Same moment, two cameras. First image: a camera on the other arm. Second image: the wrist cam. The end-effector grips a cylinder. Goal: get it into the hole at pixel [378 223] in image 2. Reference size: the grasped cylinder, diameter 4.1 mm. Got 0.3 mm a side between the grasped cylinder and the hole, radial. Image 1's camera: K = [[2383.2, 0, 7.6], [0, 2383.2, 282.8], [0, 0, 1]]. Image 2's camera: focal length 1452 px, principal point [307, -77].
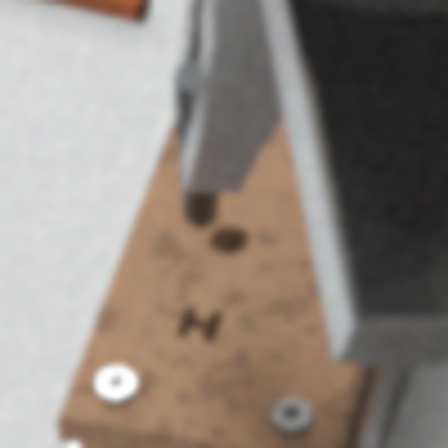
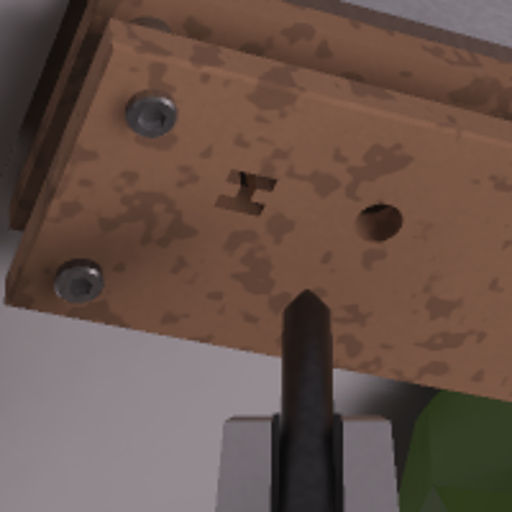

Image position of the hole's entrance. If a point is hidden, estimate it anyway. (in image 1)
[229, 239]

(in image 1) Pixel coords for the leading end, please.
[201, 225]

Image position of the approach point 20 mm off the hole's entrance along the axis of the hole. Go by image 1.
[220, 117]

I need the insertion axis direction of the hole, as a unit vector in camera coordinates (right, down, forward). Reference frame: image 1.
[0.12, 0.67, 0.74]

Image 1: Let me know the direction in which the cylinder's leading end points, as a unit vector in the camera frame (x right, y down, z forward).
[0.10, 0.56, 0.82]

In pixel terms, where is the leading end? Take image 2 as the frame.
[307, 295]

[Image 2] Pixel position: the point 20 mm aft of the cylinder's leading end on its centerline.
[307, 494]

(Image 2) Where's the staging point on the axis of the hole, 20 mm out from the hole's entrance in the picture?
[422, 387]

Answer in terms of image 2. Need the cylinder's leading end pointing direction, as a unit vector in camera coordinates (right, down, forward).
[0.00, -0.50, 0.86]

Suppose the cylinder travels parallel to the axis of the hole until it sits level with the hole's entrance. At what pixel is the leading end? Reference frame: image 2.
[289, 201]

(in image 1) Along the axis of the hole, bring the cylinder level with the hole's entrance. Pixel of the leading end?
[207, 296]

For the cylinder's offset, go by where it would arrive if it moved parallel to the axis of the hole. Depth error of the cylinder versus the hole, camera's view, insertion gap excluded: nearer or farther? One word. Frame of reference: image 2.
nearer

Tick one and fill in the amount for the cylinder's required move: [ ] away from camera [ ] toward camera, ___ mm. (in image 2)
Away from camera, 5.1 mm

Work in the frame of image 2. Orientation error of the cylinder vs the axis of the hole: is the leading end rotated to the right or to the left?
Right

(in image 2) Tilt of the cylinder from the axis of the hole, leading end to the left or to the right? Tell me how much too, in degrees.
Right, 7.9°
